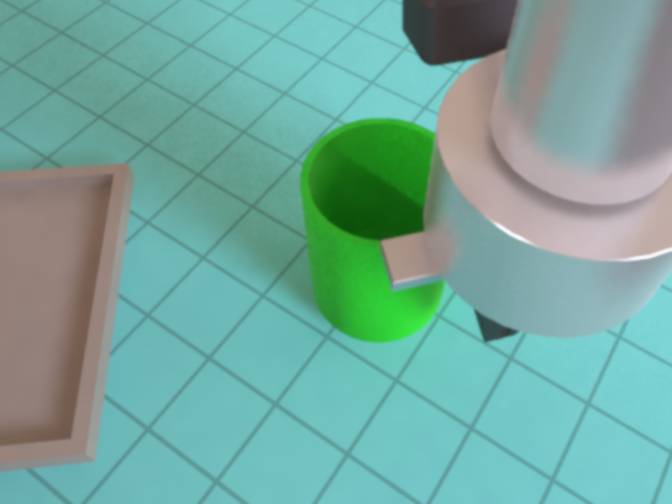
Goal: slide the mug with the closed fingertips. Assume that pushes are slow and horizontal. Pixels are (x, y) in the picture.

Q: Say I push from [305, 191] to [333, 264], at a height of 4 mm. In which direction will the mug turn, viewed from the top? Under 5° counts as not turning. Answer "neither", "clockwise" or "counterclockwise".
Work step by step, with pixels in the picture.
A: In the picture, it goes mostly down.
The center of mass is at [390, 235]. Projected to the push's height, it's at [388, 271].
The push's line passes left of the center of mass.
Pushing down, left of the center of mass, turns it counterclockwise.
Answer: counterclockwise
